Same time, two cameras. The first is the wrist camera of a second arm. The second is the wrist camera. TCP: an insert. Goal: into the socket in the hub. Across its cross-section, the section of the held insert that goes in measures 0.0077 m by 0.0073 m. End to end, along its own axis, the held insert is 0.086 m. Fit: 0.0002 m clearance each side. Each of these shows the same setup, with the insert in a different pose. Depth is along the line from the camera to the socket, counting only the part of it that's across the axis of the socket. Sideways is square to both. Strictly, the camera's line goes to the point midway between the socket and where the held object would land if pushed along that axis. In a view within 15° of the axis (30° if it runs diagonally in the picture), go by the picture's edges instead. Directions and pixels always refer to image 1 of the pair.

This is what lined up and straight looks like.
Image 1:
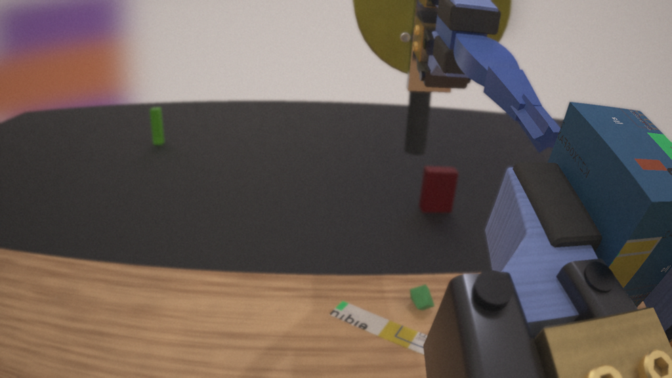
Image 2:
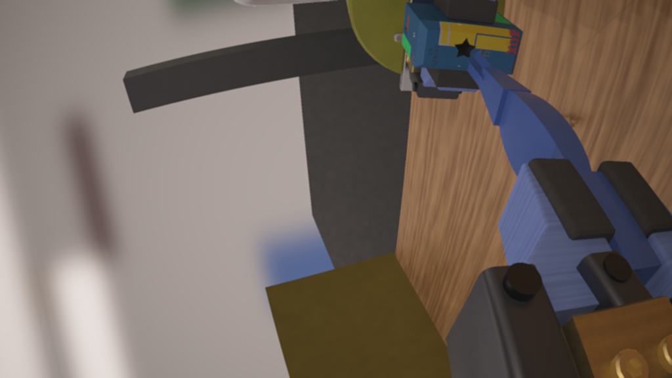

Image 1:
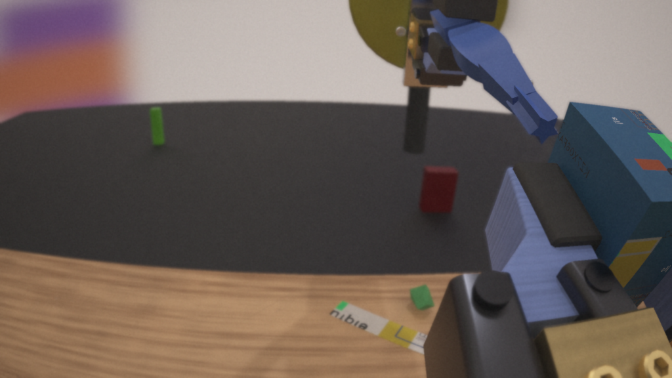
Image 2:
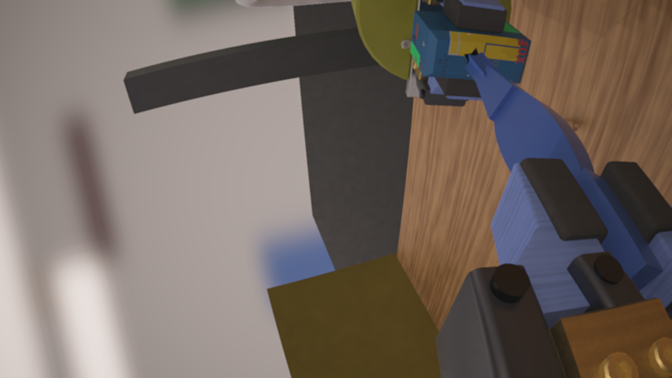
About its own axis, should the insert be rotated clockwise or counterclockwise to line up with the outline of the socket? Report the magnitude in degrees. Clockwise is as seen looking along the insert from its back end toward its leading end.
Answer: 22.1° counterclockwise
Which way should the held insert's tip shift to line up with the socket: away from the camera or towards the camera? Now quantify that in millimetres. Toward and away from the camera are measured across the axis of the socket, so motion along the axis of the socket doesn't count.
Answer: 4 mm away
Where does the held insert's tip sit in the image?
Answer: (545, 129)
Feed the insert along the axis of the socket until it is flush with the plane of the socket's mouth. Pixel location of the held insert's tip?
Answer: (565, 156)
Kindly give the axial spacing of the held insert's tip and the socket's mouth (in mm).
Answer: 10
